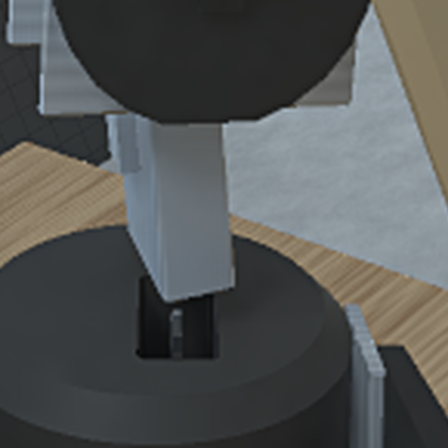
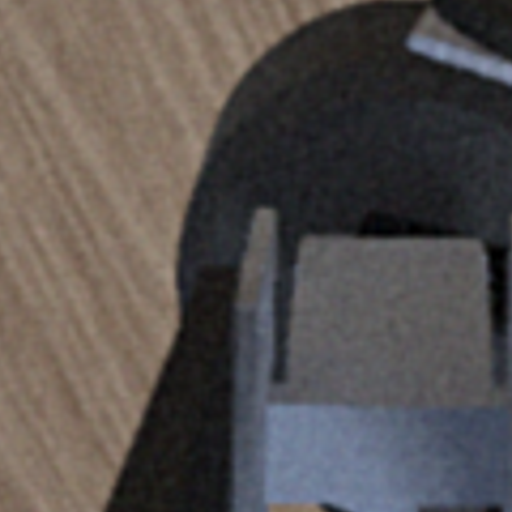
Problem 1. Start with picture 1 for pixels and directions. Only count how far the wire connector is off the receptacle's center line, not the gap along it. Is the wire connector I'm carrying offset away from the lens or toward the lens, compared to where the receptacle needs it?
It's offset away from the lens.

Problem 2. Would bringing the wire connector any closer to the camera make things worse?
No

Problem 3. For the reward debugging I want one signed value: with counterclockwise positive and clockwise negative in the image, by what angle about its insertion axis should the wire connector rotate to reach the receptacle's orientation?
-14.6°

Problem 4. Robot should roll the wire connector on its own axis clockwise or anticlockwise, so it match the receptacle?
clockwise

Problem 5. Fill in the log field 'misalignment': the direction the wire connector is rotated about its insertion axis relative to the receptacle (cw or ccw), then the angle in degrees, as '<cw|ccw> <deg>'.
ccw 14.6

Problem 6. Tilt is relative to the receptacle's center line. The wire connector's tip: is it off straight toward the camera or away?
Away, by 2.5°.

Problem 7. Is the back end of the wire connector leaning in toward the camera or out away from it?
toward

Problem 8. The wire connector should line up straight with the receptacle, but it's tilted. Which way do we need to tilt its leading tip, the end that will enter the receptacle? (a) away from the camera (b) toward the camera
b

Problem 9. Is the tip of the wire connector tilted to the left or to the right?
The tip is tilted to the right.
